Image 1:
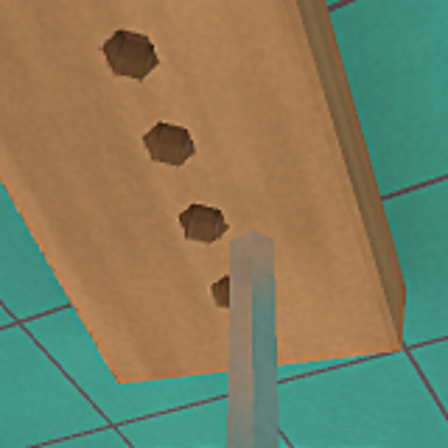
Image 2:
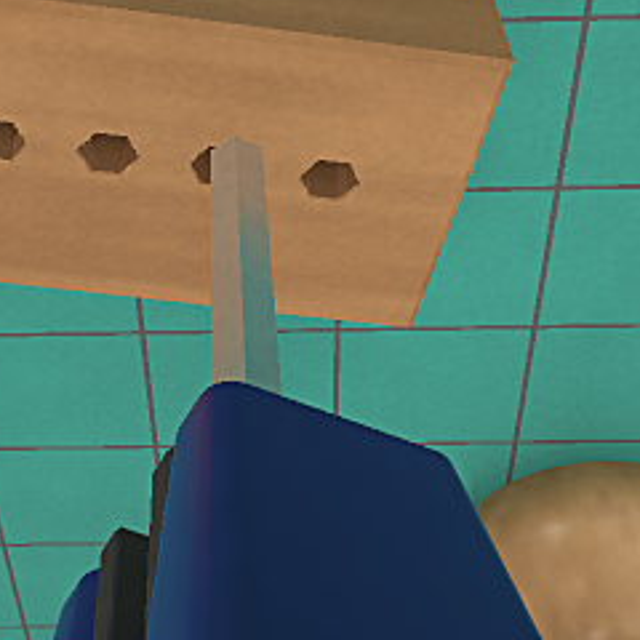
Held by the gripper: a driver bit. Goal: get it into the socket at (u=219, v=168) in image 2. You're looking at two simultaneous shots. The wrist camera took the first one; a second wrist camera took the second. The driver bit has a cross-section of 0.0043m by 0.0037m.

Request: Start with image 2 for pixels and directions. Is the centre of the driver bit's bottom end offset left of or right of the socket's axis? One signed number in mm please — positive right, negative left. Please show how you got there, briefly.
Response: Tip at (236, 158), socket at (219, 168)
Gap along the axis ≈ 3.6 mm
Pushed straight in, it lands at (236, 121)
Its miss has a component of 16.8 px right
Scale that way ≈ 13.28 px/mm
Offset = 16.8 / 13.28 = 1.3 mm
Answer: 1.3

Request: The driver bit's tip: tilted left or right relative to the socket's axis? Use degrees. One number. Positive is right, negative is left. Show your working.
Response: Tip at (236, 158)
10 mm back along its center line: (241, 261)
If it were straight, that would be at (237, 278)
The difference has a component of 3.9 px right
At about 15.92 px/mm, that's 3.9 / 15.92 = 0.2 mm
Its back end leans asin(0.2 / 10) = 1° that way, so its tip points left
Answer: -1

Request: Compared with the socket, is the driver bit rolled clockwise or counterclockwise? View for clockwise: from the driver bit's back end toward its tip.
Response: clockwise

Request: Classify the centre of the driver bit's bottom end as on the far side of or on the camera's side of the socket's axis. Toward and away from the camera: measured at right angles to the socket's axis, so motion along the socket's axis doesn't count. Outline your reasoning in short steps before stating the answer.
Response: Image 2: tip at (236, 158), socket at (219, 168)
Image 1: tip at (252, 248), socket at (202, 224)
Let g be the gap along the axis, d the offset away from image 2's camera, and s the offset to the right in image 2
s ≈ 1.3 mm
In image 2 it looks -0.7 mm out along the axis: 0.73 g + 0.68 d - 0.01 s = -0.7
In image 1 it looks 4.5 mm across the axis (right is positive): -0.77 d + 0.63 s = 4.5
Solving: g = 3.5 mm, d = -4.8 mm
Answer: camera's side

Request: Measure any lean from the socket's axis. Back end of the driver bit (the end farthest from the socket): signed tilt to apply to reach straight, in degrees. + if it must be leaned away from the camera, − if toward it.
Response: 8°

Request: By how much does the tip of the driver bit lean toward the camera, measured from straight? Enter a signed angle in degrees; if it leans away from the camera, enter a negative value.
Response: -8°
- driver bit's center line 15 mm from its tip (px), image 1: (252, 374)
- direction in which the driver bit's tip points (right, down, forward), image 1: [0.04, -0.76, 0.65]
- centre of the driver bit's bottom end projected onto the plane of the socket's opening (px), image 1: (258, 219)

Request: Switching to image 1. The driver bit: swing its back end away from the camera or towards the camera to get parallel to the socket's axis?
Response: away
